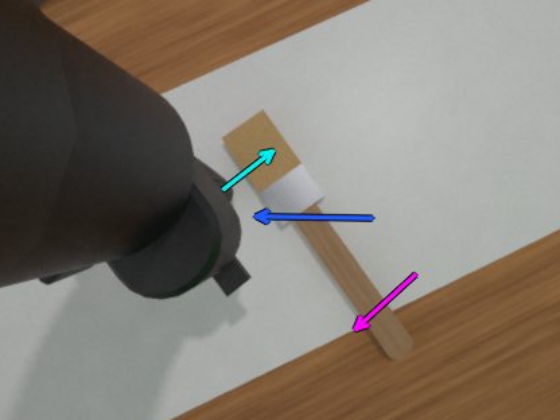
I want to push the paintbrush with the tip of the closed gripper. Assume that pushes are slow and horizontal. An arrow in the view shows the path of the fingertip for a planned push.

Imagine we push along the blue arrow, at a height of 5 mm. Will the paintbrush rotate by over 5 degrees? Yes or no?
No
